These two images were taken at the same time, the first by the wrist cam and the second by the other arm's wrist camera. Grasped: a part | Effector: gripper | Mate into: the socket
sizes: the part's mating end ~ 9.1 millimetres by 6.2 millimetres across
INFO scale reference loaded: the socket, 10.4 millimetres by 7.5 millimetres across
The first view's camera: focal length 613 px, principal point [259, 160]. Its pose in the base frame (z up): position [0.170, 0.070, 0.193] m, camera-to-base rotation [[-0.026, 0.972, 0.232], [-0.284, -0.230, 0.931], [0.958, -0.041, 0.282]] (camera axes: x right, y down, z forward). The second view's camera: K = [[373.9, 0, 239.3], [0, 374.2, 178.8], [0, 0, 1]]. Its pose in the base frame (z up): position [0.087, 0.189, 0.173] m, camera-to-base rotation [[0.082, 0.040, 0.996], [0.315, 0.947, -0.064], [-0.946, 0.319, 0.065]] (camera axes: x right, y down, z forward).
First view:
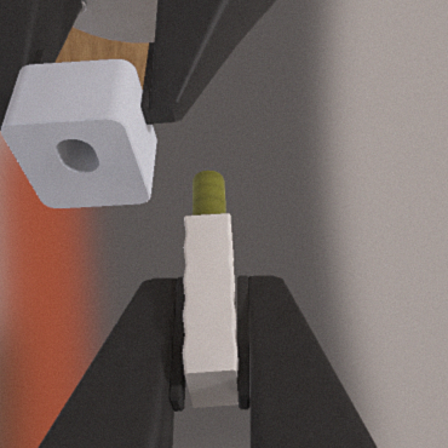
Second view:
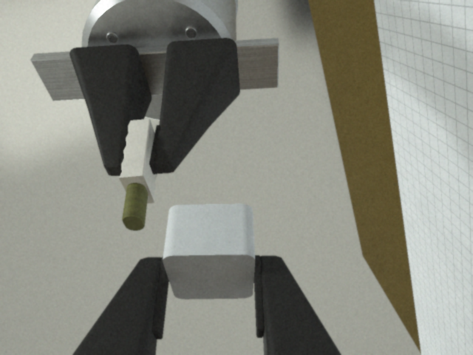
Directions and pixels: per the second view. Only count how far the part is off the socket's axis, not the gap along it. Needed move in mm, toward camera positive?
10.8 mm
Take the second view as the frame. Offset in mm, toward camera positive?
-10.8 mm
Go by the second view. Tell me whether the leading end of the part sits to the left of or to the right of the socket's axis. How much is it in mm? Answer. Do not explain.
left, 23.4 mm
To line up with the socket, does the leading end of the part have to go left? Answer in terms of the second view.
no
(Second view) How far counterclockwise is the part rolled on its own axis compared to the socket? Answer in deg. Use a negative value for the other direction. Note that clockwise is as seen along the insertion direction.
-3
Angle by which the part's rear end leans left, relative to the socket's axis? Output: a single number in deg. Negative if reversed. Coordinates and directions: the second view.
3
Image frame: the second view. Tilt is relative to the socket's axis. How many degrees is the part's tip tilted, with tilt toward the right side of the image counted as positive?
3°
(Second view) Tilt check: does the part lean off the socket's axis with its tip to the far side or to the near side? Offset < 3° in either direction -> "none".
none
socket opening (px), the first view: [77, 156]
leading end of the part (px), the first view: [208, 184]
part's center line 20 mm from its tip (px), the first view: [210, 273]
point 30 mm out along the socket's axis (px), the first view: [48, 297]
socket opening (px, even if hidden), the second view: [210, 223]
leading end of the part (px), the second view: [133, 223]
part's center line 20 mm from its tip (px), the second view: [139, 174]
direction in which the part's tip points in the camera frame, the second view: [0.07, 0.78, -0.62]
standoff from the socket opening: 4.3 mm
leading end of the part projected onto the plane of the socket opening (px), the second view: [131, 235]
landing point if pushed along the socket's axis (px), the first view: [209, 167]
